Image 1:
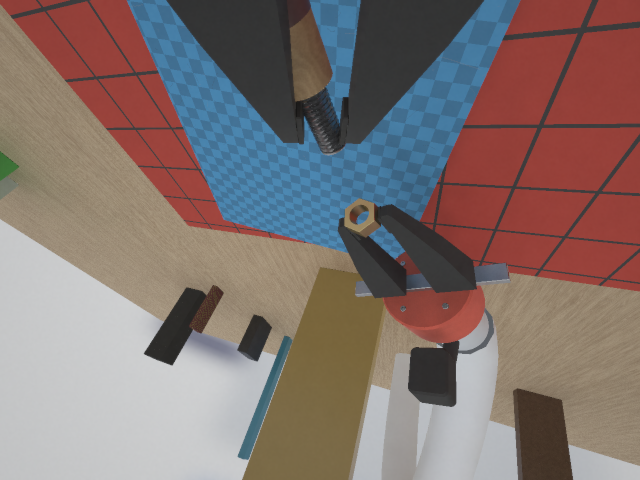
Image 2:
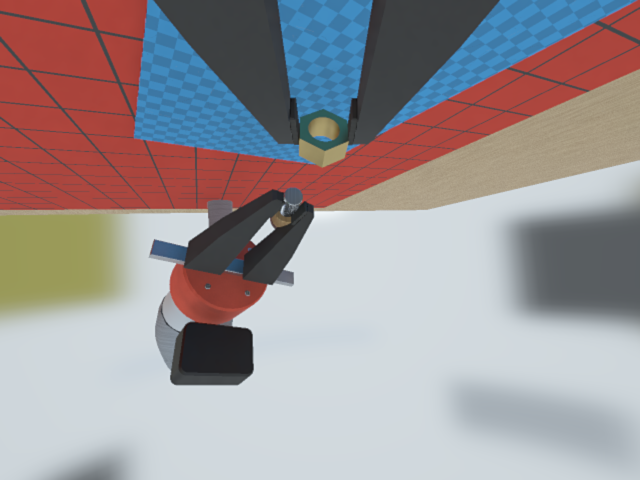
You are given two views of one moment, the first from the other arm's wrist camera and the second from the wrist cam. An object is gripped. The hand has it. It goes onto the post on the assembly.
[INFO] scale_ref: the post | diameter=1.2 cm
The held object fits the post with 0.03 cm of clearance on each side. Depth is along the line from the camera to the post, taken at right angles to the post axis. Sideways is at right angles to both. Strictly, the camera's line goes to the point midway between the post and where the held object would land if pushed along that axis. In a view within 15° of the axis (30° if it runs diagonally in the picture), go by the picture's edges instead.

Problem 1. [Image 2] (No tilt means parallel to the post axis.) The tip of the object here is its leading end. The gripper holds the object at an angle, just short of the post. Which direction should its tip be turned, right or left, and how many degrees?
Left, 13 degrees

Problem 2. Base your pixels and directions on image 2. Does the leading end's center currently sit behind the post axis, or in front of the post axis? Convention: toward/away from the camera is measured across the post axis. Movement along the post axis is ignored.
behind

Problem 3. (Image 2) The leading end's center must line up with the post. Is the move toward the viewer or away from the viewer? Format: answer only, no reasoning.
toward

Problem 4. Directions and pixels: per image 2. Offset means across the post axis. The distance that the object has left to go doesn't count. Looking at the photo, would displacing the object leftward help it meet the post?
Yes

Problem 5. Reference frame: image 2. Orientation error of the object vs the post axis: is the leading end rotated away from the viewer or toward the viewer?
toward
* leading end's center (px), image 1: [358, 214]
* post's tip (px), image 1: [333, 146]
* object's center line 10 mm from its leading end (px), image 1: [365, 220]
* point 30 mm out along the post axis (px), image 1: [352, 191]
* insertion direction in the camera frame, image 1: [-0.36, -0.53, -0.77]
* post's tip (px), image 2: [293, 196]
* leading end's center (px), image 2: [321, 147]
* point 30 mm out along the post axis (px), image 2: [302, 176]
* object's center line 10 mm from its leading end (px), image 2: [324, 129]
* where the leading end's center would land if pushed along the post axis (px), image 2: [299, 190]
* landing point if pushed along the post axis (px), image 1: [327, 142]

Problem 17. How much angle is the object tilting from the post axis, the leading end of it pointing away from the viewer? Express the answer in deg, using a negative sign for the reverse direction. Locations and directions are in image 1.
-9

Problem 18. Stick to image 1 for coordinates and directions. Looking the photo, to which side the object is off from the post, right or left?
Left

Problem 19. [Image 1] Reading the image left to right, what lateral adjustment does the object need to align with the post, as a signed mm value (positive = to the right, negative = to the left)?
+1.7 mm
